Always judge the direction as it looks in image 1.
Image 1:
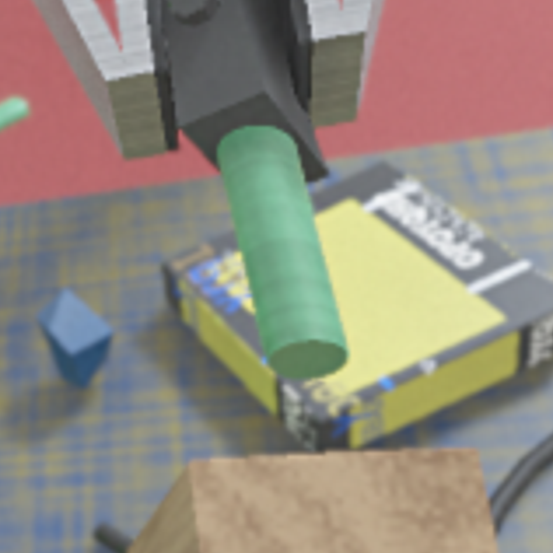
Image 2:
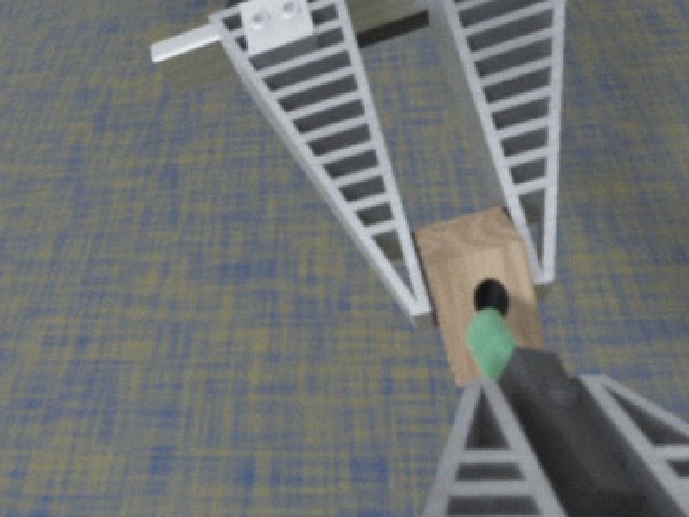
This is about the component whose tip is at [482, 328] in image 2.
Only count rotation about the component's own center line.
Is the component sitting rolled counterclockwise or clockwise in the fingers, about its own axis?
counterclockwise
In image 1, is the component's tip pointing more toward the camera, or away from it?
toward
